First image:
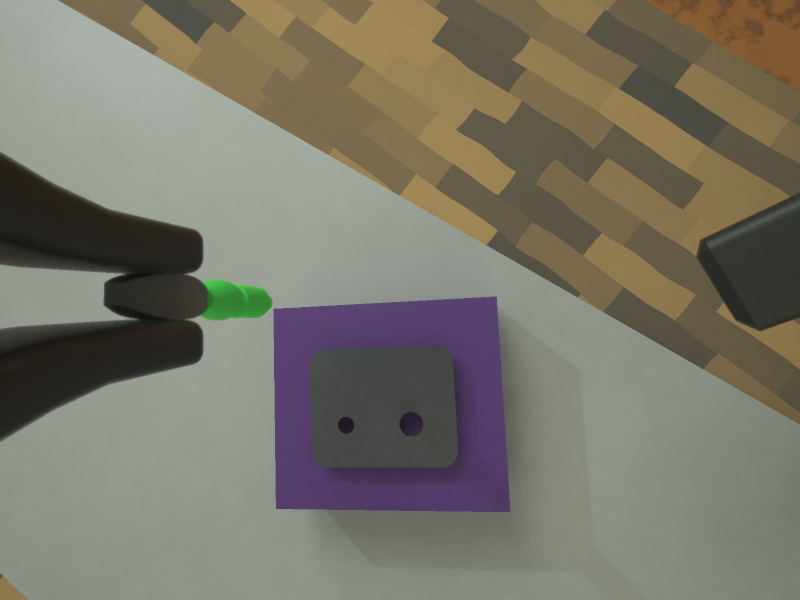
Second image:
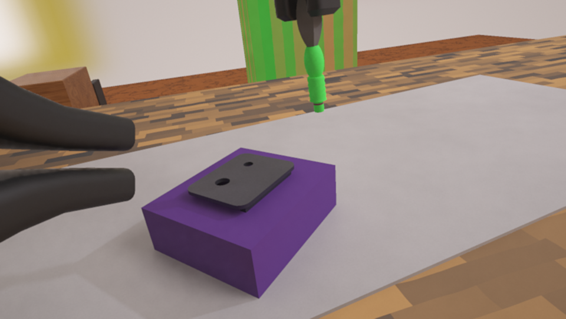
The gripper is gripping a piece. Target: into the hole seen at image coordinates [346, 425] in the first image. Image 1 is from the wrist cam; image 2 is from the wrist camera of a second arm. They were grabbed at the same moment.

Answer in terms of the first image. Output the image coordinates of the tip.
[264, 302]

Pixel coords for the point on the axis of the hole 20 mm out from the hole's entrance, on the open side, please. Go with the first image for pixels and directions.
[324, 440]

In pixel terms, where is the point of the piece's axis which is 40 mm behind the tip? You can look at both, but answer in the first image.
[154, 296]

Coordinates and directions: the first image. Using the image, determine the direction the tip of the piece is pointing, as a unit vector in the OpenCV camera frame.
[0.13, 0.04, 0.99]

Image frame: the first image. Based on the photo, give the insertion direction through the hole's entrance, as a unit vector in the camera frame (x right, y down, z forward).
[0.15, 0.10, 0.98]

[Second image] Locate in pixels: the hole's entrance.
[248, 164]

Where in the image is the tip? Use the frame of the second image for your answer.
[319, 111]

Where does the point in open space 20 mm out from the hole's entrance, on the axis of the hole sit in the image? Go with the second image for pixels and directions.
[242, 126]

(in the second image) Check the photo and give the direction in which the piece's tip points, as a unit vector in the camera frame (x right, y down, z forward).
[0.15, 0.90, 0.41]

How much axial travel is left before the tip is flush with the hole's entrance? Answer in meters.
0.0267 m

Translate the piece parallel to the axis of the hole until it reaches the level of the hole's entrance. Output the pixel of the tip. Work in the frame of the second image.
[321, 165]

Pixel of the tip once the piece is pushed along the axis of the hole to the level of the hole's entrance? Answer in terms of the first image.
[304, 309]

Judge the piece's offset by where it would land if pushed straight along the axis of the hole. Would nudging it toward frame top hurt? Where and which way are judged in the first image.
Yes

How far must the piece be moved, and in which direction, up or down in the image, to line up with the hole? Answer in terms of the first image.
35.8 mm down

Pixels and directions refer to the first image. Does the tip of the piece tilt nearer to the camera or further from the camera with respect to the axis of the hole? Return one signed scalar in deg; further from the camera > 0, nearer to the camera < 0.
1

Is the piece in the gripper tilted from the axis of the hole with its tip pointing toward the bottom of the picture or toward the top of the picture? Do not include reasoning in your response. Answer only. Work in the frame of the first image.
Up

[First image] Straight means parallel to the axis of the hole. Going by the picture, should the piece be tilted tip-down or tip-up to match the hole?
tip-down

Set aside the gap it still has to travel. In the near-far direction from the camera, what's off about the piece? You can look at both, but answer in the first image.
It's too far from the camera.

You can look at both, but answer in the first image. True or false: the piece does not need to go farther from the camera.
True
